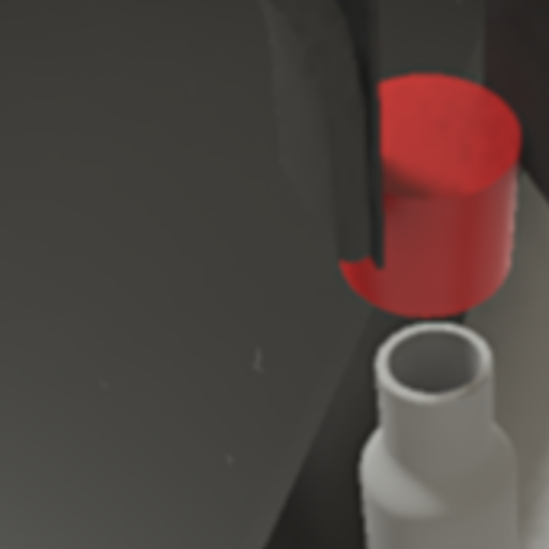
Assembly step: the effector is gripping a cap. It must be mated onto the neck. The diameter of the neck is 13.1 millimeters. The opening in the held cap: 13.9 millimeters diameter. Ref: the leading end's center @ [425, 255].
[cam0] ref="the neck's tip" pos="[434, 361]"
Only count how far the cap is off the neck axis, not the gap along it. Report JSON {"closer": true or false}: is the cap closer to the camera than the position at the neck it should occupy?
{"closer": true}
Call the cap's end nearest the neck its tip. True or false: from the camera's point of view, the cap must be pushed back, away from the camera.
True
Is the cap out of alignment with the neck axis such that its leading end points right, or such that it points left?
left
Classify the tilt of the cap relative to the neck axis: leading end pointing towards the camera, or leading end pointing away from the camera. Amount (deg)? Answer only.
away, 7°
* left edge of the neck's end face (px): [376, 363]
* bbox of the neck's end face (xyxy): [376, 322, 492, 402]
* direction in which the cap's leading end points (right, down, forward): [-0.01, 0.62, 0.78]
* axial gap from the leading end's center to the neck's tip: 17.2 mm
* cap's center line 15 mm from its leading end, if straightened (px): [419, 135]
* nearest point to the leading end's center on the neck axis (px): [428, 241]
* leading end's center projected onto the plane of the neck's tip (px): [430, 375]
